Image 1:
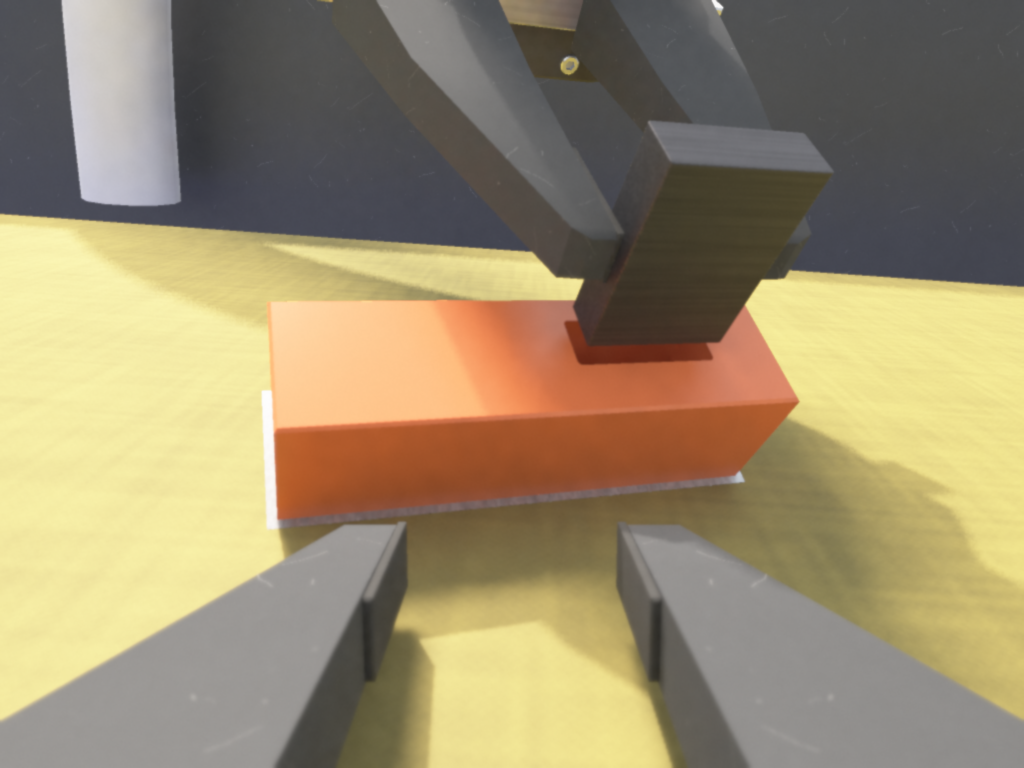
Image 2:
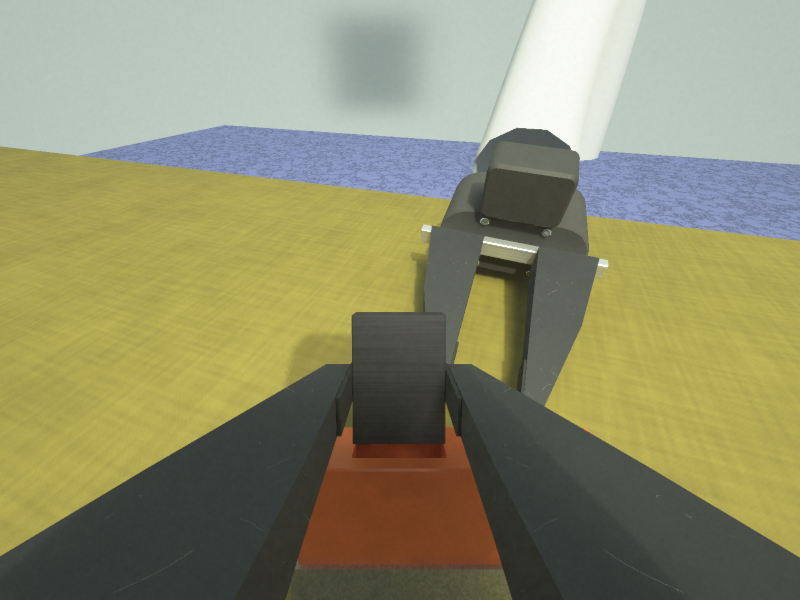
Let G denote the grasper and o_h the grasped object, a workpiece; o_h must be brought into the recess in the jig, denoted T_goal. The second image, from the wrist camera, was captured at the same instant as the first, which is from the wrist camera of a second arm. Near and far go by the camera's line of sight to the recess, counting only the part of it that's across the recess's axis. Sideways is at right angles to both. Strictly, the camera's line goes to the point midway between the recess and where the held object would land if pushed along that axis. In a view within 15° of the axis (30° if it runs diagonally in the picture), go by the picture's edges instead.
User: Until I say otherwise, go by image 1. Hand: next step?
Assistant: It's lined up and straight, so slide it straight in.
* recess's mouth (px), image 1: [639, 340]
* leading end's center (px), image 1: [647, 324]
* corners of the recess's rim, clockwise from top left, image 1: [562, 320], [693, 318], [714, 360], [578, 365]
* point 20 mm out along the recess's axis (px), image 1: [684, 256]
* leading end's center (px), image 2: [398, 436]
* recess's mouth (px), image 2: [399, 448]
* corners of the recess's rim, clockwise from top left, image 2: [356, 440], [442, 440], [447, 458], [351, 458]
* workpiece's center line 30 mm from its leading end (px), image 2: [398, 333]
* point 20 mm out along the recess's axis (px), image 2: [399, 381]
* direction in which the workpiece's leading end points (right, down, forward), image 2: [0.00, 1.00, 0.05]
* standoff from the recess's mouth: 4 mm
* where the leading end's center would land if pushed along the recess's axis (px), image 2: [398, 449]
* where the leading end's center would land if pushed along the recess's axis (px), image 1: [639, 339]
